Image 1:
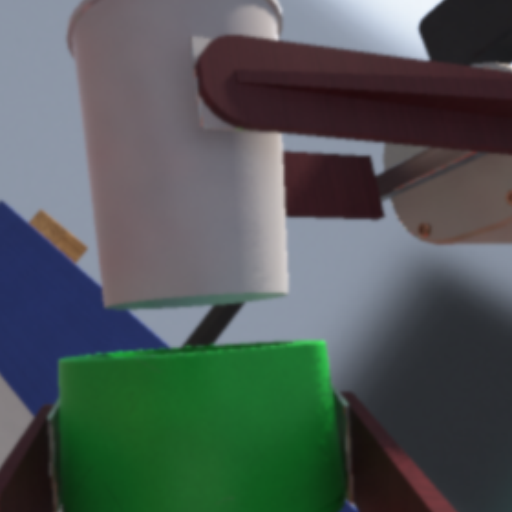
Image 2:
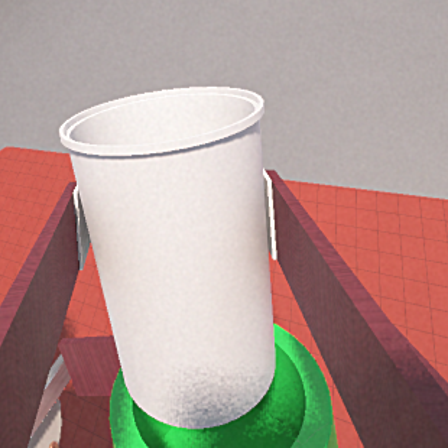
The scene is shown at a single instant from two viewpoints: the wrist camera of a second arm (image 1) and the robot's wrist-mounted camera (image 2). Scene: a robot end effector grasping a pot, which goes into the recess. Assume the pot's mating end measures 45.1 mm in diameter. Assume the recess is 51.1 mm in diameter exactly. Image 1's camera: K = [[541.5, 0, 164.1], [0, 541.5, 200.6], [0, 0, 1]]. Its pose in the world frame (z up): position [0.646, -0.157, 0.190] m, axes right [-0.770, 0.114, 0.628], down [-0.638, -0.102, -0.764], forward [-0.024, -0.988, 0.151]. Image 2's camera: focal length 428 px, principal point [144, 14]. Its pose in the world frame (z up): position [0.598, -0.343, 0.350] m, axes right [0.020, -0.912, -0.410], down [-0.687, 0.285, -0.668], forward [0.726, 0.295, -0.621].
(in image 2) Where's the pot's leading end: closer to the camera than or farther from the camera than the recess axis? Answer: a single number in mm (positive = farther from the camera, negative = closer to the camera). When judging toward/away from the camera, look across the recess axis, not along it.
0
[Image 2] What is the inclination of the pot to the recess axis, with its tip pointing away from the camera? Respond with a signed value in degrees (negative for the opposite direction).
0
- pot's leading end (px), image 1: [195, 301]
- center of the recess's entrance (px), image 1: [191, 349]
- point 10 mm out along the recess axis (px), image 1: [187, 308]
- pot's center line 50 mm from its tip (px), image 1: [180, 114]
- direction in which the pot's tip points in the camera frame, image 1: [0.07, 0.97, -0.24]
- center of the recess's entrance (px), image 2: [215, 387]
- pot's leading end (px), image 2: [197, 353]
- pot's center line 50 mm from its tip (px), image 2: [172, 189]
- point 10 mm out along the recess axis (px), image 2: [210, 354]
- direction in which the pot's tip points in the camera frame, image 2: [0.15, 0.99, 0.02]
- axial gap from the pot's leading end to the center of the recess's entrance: 11 mm
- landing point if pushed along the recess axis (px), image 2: [203, 390]
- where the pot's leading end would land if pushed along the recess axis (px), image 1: [199, 349]
